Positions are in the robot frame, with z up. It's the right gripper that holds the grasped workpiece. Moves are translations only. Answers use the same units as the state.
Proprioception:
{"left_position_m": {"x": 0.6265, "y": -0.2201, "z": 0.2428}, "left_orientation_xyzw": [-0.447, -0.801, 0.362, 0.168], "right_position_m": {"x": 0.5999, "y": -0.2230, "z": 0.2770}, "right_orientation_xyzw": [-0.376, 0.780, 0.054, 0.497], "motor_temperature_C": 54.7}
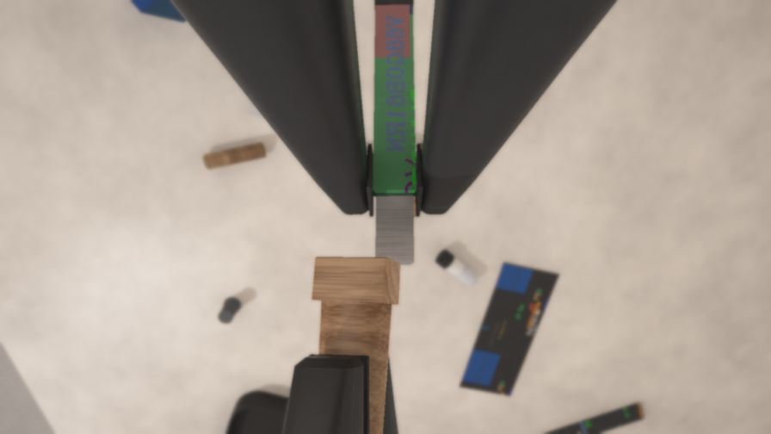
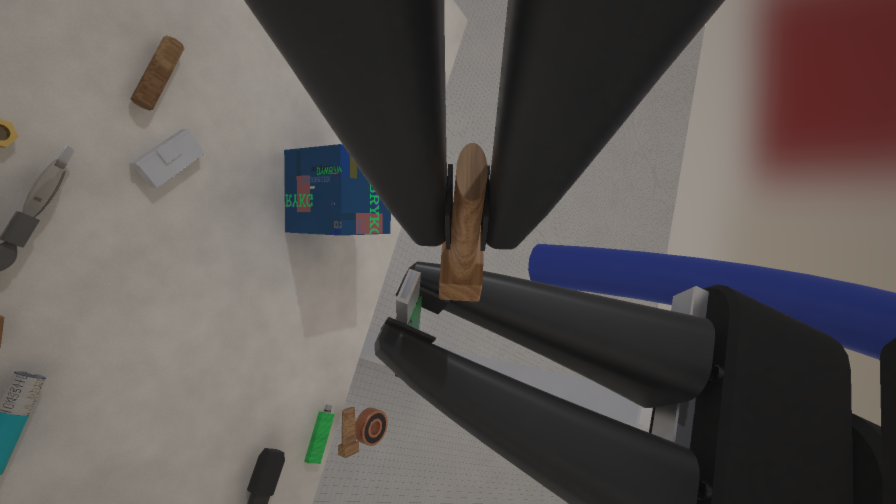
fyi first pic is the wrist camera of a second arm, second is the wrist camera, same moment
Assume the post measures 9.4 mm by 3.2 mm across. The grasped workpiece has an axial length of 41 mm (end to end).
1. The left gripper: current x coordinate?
0.6265 m

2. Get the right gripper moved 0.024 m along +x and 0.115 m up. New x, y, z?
{"x": 0.6239, "y": -0.2230, "z": 0.3920}
